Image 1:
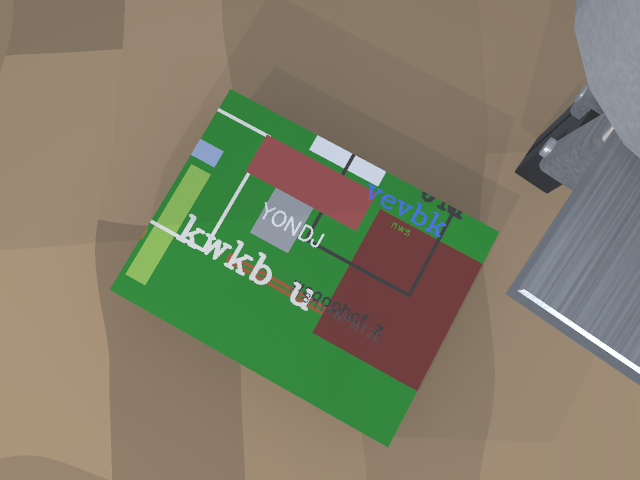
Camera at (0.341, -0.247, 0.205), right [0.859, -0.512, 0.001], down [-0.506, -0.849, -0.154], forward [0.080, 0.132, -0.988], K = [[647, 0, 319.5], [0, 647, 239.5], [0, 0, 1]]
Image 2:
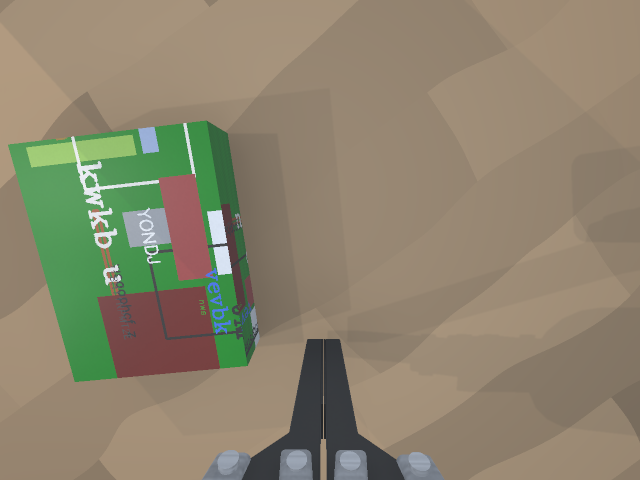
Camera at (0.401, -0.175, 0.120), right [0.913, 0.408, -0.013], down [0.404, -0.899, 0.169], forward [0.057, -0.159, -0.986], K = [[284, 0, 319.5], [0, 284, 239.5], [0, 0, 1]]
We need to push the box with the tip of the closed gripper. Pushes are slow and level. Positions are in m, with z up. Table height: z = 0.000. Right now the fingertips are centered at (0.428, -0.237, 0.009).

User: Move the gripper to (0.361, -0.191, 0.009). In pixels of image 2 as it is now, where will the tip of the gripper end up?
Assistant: (214, 186)

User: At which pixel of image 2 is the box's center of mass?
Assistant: (152, 255)

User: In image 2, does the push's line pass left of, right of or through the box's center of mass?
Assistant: Right of it

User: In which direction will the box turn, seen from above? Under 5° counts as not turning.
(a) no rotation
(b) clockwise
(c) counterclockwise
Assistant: c
